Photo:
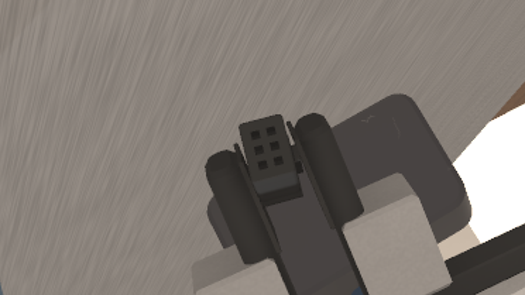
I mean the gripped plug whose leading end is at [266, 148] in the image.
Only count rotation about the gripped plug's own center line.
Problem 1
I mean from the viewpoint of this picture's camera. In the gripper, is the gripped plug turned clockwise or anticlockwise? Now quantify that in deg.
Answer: clockwise, 8 deg
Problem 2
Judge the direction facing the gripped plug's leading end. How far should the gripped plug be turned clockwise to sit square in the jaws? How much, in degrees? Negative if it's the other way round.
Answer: -8
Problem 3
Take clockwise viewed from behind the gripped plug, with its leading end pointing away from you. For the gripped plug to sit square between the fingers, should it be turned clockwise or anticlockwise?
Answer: clockwise
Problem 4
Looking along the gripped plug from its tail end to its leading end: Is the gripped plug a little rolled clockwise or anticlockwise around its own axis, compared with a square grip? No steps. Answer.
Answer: anticlockwise
